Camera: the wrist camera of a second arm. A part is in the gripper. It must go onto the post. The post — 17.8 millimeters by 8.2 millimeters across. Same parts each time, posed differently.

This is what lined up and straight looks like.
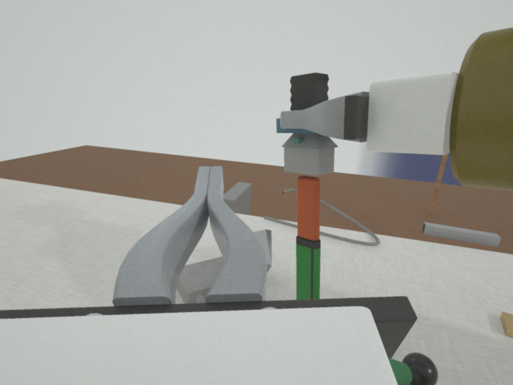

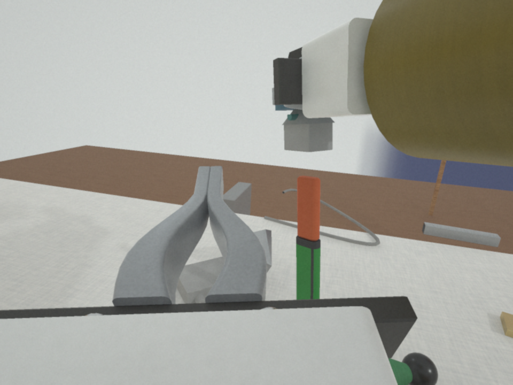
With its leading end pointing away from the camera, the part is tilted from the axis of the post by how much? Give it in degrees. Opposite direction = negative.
-0.7

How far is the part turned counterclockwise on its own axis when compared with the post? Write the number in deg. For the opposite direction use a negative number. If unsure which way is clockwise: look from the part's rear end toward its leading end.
-17.3

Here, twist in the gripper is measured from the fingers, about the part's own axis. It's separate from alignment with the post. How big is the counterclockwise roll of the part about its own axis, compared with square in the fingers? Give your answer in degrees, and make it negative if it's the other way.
6.1

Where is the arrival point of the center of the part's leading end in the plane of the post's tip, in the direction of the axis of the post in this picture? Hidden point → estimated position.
(307, 177)

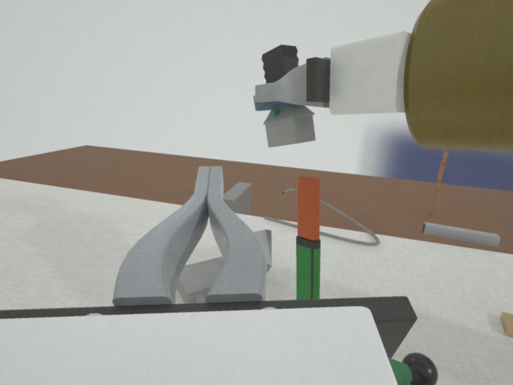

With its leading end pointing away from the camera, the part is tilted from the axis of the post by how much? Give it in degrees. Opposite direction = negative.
-3.6

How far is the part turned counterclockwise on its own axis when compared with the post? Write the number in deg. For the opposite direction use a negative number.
-5.5

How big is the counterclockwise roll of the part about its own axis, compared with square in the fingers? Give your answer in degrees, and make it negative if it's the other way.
-5.6

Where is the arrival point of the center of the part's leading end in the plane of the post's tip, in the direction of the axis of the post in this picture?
(291, 175)

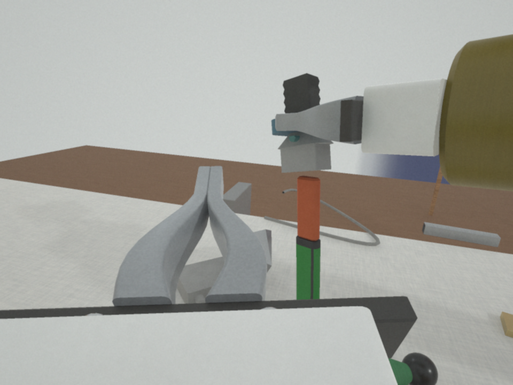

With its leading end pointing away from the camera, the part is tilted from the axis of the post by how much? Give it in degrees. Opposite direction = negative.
-9.7

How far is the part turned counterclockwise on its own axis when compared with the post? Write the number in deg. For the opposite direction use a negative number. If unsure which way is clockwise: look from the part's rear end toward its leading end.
2.5

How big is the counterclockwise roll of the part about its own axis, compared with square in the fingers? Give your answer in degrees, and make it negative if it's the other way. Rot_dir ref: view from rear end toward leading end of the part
0.4

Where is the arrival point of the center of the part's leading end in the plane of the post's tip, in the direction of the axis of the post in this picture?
(306, 177)

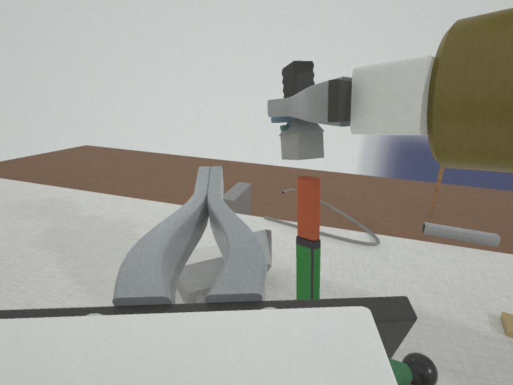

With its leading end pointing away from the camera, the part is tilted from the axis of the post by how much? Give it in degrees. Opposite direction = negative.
-4.5

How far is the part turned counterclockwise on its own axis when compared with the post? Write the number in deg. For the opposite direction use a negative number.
-27.0

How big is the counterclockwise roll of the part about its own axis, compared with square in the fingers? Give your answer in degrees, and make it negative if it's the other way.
-26.9

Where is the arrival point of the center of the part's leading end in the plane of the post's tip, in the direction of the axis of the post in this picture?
(301, 176)

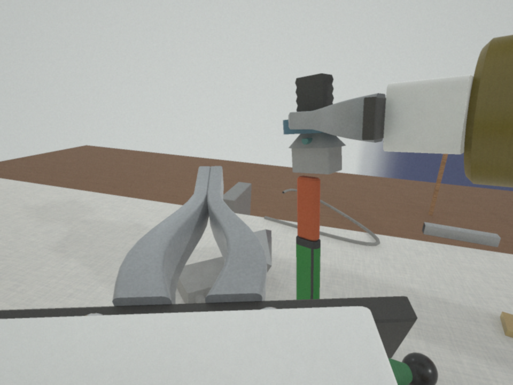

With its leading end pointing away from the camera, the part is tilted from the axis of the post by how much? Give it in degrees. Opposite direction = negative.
-0.6

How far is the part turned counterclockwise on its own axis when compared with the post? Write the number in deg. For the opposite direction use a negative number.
3.6

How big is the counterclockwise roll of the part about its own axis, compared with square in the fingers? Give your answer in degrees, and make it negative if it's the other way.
0.0

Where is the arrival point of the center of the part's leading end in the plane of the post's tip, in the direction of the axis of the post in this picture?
(316, 176)

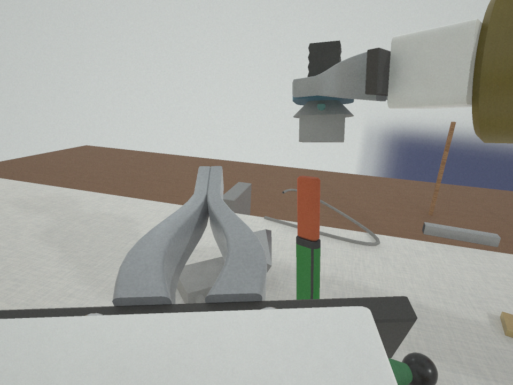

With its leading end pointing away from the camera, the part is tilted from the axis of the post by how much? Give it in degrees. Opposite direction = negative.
-5.5

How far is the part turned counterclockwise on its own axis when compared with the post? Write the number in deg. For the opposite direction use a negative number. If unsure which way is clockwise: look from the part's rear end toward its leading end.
28.0

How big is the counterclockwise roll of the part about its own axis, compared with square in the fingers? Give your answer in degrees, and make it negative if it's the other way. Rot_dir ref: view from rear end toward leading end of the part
28.1

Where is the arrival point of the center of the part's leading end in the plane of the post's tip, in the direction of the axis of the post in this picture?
(321, 175)

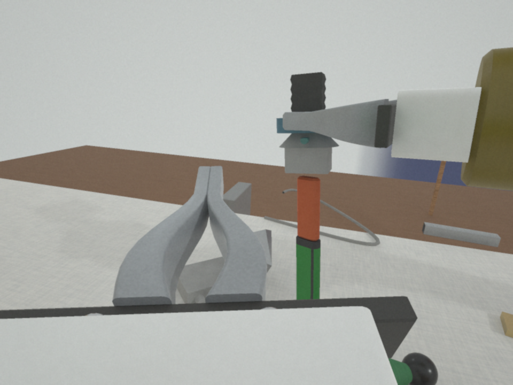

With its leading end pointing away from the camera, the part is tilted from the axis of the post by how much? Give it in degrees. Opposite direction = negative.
0.7

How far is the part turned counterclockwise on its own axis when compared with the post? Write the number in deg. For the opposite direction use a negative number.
24.2

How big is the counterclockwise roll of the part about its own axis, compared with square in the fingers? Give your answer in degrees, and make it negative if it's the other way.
11.6

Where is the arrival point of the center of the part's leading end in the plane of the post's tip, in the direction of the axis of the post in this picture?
(308, 177)
